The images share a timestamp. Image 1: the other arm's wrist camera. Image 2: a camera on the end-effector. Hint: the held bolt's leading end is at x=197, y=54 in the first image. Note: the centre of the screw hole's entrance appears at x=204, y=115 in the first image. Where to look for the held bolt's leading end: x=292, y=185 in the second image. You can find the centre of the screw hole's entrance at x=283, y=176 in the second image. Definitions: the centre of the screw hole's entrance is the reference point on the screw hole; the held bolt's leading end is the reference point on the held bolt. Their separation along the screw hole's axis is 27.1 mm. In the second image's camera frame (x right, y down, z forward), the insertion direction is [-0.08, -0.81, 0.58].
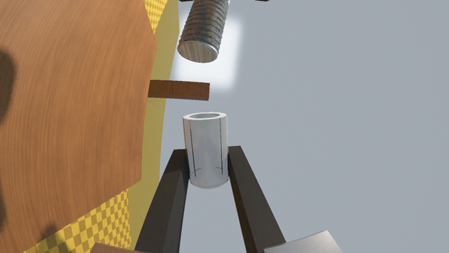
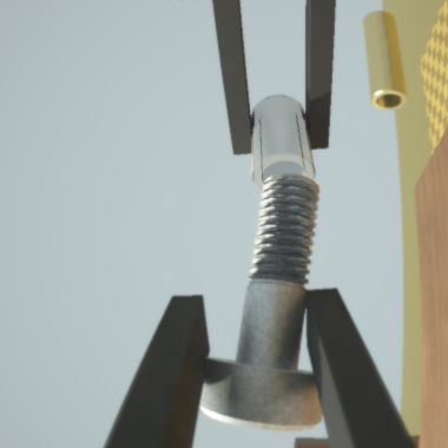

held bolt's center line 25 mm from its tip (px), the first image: x=210, y=8
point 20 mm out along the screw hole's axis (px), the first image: x=202, y=77
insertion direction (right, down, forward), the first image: [0.03, 0.97, 0.23]
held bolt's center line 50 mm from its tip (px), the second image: x=265, y=370
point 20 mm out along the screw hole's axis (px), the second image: x=288, y=219
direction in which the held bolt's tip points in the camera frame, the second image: [0.13, -0.95, 0.30]
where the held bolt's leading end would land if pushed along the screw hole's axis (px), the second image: x=285, y=125
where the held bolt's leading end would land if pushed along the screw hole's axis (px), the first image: x=200, y=125
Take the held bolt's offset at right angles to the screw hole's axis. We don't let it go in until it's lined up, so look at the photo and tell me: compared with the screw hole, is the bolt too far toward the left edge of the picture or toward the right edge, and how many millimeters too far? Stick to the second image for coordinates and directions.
Toward the right edge, 2.4 mm
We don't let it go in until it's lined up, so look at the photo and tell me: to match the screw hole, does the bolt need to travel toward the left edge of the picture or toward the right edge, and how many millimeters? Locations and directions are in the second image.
Toward the left edge, 2.4 mm
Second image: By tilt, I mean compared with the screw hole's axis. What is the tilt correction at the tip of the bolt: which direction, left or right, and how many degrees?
Left, 13°
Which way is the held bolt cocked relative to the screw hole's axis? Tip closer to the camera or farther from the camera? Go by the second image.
closer
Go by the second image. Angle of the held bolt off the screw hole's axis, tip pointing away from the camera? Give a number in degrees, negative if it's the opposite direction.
-17
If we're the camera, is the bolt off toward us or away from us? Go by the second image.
toward us
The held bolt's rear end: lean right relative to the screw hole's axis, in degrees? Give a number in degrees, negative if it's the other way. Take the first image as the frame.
13
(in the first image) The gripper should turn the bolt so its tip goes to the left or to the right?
So the tip goes to the right.
